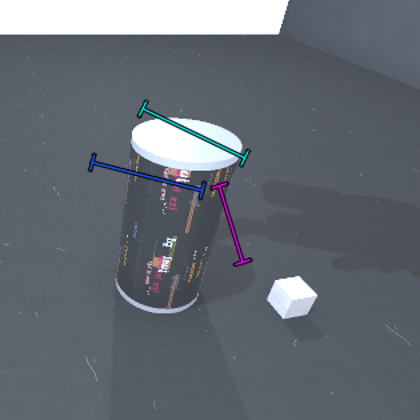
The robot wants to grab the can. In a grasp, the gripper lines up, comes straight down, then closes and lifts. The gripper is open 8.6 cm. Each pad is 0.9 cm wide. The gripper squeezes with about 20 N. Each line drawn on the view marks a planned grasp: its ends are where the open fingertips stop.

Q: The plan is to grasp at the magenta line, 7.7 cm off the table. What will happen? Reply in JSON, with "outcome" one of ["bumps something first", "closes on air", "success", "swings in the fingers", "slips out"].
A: {"outcome": "slips out"}
